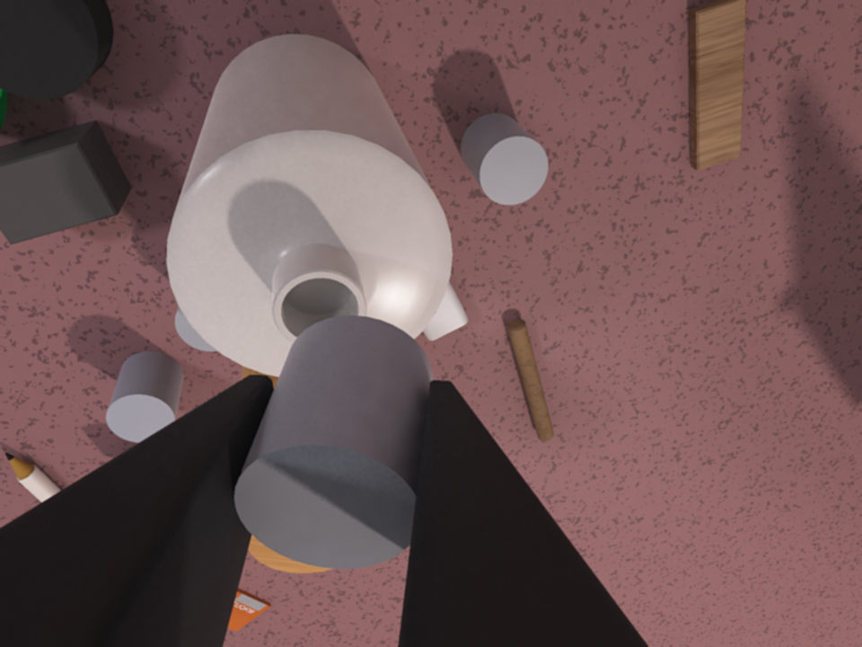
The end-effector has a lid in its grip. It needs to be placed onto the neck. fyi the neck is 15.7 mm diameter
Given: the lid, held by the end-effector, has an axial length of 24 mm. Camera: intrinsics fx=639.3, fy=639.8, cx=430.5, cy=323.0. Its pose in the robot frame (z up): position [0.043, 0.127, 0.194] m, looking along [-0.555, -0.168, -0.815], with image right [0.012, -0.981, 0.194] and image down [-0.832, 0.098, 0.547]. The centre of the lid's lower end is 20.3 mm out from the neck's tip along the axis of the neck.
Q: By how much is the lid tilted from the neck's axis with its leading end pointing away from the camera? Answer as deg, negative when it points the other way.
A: 0
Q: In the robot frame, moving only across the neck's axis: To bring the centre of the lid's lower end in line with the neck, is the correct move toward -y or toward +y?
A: +y
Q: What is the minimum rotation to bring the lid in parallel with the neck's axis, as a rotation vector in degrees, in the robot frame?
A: [14, 1, 0]
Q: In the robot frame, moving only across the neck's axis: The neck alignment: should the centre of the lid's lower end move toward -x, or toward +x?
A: -x
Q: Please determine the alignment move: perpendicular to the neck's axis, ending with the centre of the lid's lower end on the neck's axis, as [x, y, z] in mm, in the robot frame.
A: [-1.7, 4.6, 0.0]
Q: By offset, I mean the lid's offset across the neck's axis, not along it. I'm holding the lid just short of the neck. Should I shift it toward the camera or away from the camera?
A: I should shift it away from the camera.
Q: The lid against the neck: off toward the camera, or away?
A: toward the camera
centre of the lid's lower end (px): (359, 375)
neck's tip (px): (320, 311)
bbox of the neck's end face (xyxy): [272, 270, 367, 349]
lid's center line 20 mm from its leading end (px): (334, 485)
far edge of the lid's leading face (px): (366, 428)
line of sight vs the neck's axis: 32°
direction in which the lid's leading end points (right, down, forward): [0.06, -0.57, 0.82]
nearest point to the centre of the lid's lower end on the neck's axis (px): (328, 388)
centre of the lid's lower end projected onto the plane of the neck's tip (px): (347, 300)
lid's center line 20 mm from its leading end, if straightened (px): (377, 481)
